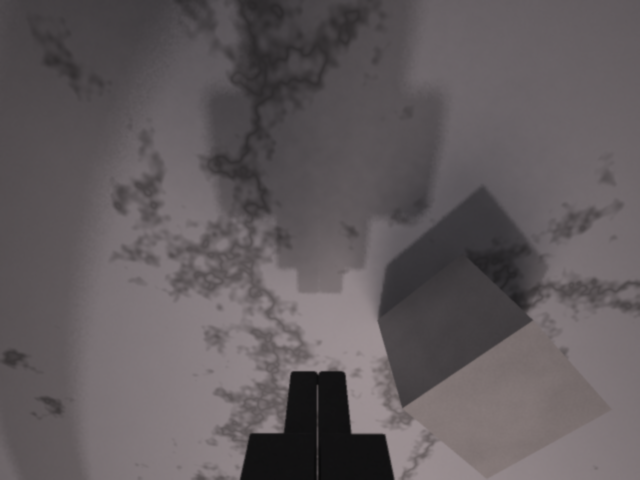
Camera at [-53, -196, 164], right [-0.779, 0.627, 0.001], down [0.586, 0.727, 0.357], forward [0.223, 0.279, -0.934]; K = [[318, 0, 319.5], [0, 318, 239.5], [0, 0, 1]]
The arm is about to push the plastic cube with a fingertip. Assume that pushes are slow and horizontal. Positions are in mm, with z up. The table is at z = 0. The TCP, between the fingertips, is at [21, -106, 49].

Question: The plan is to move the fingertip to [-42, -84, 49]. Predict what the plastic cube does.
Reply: It slides, and turns clockwise by about 25° (seen from above).
